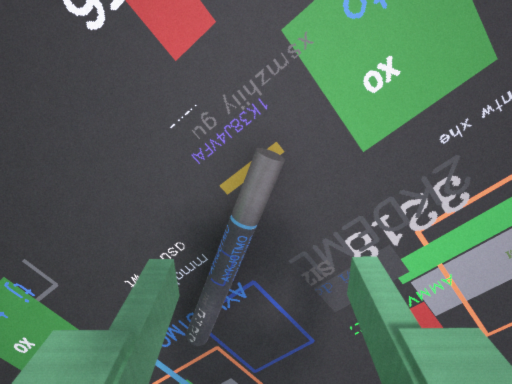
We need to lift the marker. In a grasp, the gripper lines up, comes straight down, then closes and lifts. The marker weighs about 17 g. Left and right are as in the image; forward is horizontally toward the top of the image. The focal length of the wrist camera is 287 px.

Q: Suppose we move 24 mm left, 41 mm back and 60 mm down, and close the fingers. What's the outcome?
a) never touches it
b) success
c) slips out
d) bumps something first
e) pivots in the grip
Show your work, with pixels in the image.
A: Open fingertips: (170, 264) and (270, 263)
Their height above the table: 12 mm
Way in: clear.
The fingers overlap it by 4 mm from their tips.
They meet a corner or a slope.
That's too steep for friction to hold.
Answer: c

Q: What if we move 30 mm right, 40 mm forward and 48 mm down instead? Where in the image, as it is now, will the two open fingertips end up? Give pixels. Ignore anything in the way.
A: (262, 134) and (397, 131)

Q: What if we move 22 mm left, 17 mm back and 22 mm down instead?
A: (145, 275) and (280, 273)

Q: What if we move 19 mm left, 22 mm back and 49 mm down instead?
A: (169, 248) and (281, 246)

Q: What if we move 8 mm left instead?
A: (155, 276) and (326, 275)
